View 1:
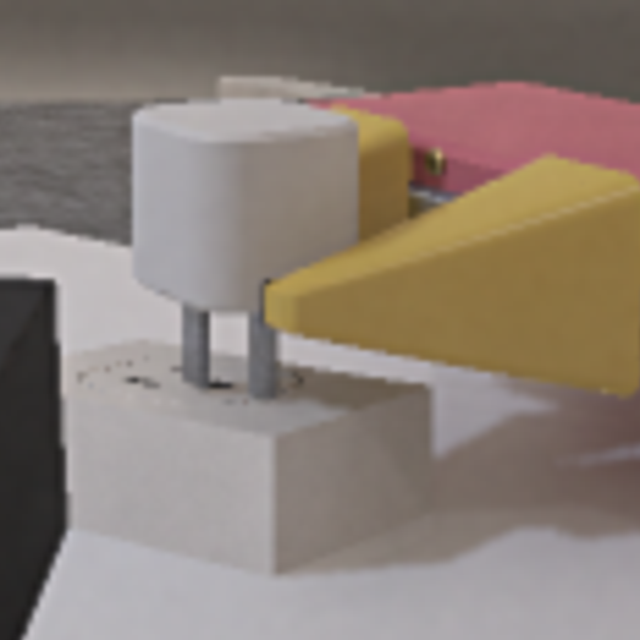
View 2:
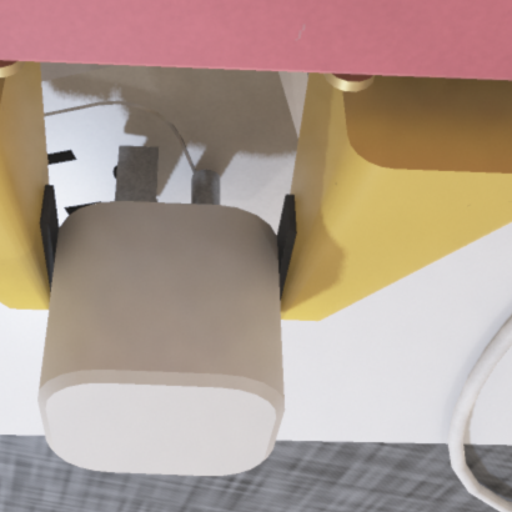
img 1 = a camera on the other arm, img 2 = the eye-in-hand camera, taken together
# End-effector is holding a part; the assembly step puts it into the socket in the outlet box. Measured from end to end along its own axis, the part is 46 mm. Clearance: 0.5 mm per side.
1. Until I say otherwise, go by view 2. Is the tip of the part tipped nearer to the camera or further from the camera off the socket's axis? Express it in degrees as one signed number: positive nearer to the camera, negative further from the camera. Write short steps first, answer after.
If it were straight, the part would be seen about 46° from end-on
It's seen about 49° from end-on
Its back end leans 49 - 46 = 3° further from the camera, so its tip points nearer to the camera
Answer: 3
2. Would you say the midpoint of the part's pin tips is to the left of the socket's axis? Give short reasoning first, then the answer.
Tip at [170, 175], socket at [97, 179]
Gap along the axis ≈ 0.7 mm
Pushed straight in, it lands at [170, 172]
Its miss has a component of 71.0 px to the right
Scale that way ≈ 5.99 px/mm
Offset = 71.0 / 5.99 = 11.9 mm
Answer: no
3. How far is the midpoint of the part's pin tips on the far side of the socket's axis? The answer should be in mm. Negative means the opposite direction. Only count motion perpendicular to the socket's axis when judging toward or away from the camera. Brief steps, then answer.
View 2: tip at [170, 175], socket at [97, 179]
View 1: tip at [244, 388], socket at [189, 380]
Let g be the gap along the axis, d the offset away from view 2's camera, and s the offset to the right in view 2
s ≈ 11.8 mm
In view 2 it looks -3.1 mm out along the axis: 0.73 g + 0.68 d - 0.04 s = -3.1
In view 1 it looks -1.3 mm out along the axis: 0.98 g - 0.09 d - 0.2 s = -1.3
Solving: g = 0.7 mm, d = -4.6 mm
Answer: -4.6
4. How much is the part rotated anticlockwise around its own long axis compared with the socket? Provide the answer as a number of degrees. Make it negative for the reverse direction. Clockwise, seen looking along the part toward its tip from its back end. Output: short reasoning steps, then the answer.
Across its tip, its midline runs from [120, 173] to [219, 177]
Matched to the socket, that would run from [124, 185] to [217, 165]
So it's rolled about 21° clockwise
Answer: -21
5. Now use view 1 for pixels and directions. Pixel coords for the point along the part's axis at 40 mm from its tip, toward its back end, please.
[244, 153]
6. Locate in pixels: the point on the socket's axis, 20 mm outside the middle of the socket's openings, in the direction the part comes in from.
[188, 265]
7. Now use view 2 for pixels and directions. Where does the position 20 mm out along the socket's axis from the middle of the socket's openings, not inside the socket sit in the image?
[78, 272]
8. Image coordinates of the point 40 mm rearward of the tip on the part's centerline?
[161, 392]
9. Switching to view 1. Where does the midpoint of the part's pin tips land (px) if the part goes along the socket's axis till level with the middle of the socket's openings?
[244, 392]
